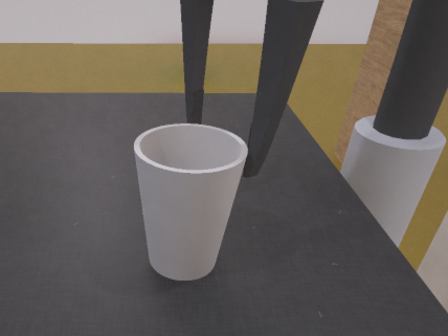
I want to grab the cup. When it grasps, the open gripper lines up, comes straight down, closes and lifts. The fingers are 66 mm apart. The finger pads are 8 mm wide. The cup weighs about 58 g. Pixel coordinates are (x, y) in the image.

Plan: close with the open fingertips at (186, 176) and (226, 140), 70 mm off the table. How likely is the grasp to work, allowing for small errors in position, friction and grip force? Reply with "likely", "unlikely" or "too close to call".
likely
